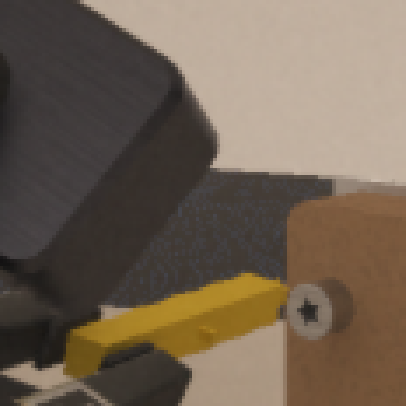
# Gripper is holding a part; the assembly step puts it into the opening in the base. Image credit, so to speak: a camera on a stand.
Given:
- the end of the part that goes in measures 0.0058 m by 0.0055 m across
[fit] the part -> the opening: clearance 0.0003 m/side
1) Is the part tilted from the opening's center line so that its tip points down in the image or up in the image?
Up

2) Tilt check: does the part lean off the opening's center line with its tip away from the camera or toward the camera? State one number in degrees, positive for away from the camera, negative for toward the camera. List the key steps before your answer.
Tip at [280, 291]
50 mm back along its center line: [152, 336]
If it were straight, that would be at [126, 332]
The difference has a component of 22.5 px toward the camera
At about 3.76 px/mm, that's 22.5 / 3.76 = 6.0 mm
Its back end leans asin(6.0 / 50) = 7° that way, so its tip points away from the camera
Final answer: 7

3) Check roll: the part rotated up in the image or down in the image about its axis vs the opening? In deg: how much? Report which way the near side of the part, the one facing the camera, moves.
Can't tell exactly from this view: probably between 6° down and 47° down. I'd look again from closer, or from another side.
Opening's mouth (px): [308, 311]
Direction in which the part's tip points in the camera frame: [0.34, -0.22, 0.92]
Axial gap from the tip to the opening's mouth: 9.7 mm
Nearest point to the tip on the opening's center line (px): [283, 319]
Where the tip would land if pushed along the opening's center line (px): [306, 284]
